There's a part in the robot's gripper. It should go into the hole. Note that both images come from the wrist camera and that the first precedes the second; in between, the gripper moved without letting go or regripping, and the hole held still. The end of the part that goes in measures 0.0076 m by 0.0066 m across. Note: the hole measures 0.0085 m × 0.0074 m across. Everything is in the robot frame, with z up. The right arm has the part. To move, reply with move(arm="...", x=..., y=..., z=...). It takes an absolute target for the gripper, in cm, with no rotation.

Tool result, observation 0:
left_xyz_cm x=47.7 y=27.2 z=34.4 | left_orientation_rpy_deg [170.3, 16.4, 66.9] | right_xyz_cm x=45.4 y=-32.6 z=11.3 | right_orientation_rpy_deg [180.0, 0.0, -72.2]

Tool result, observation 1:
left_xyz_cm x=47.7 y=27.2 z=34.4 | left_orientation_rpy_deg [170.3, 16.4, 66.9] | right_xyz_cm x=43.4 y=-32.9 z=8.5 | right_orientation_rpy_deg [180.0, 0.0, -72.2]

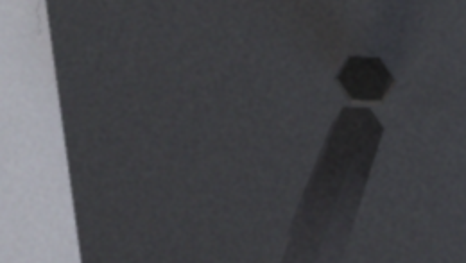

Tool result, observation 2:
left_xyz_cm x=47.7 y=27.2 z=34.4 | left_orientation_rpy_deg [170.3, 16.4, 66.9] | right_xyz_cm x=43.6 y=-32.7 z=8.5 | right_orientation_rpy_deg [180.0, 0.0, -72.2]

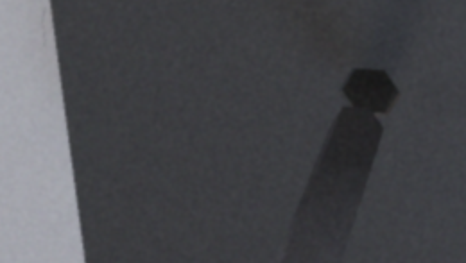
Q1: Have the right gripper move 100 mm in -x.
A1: move(arm="right", x=33.6, y=-32.7, z=8.5)

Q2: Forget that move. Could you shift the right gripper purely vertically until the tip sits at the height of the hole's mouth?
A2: move(arm="right", x=43.6, y=-32.7, z=7.6)
